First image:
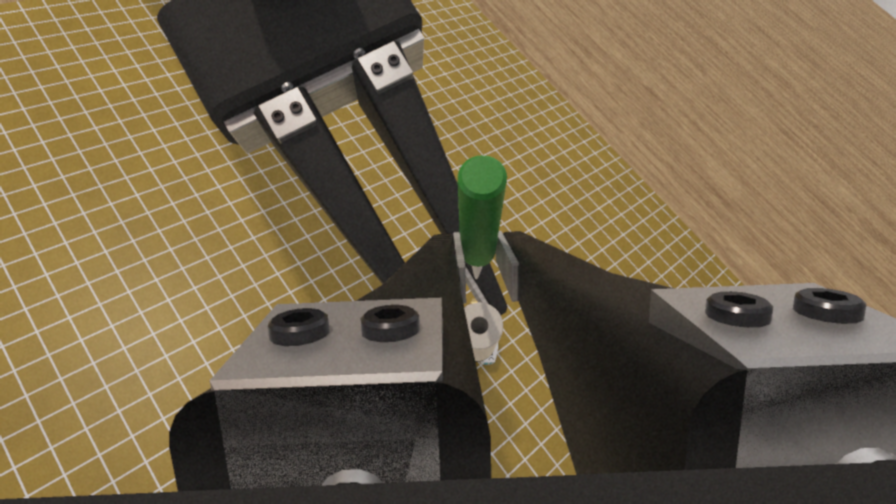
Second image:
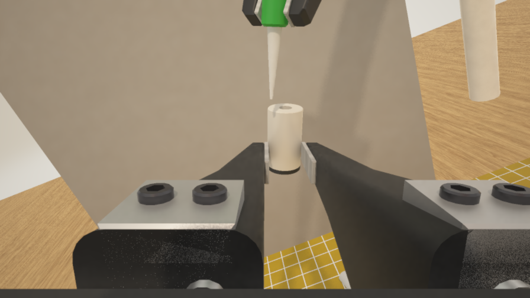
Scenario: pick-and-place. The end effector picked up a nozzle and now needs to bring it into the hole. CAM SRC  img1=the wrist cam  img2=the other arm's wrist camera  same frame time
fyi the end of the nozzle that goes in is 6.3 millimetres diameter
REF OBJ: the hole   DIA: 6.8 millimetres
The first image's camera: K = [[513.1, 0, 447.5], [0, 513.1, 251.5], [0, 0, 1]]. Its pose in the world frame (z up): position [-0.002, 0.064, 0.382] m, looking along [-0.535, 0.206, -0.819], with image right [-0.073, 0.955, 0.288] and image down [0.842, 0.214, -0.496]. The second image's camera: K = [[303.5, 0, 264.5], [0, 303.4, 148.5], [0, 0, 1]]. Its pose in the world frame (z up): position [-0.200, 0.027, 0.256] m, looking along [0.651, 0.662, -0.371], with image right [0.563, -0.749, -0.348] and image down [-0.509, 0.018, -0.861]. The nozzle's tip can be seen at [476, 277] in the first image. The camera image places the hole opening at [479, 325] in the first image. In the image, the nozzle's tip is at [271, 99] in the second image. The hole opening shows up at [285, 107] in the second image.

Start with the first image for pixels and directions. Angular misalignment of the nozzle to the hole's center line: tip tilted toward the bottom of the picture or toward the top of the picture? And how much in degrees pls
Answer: up, 1.3 degrees
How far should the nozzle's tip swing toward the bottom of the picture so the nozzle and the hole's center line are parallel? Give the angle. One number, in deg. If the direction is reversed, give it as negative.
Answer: 1.3
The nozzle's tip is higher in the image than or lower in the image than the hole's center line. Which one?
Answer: higher
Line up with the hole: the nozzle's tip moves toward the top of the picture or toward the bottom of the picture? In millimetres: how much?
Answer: down, 16.5 mm
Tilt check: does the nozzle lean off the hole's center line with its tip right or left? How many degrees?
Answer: right, 1.7 degrees
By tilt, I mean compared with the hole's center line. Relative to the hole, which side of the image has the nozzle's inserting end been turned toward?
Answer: Right
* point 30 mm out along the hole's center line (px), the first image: [484, 306]
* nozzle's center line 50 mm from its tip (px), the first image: [479, 228]
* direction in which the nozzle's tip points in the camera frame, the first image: [0.04, 0.32, 0.95]
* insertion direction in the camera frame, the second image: [0.00, 0.92, 0.39]
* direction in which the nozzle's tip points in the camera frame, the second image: [-0.04, 0.92, 0.38]
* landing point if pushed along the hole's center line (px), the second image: [271, 116]
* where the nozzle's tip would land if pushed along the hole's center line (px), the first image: [475, 283]
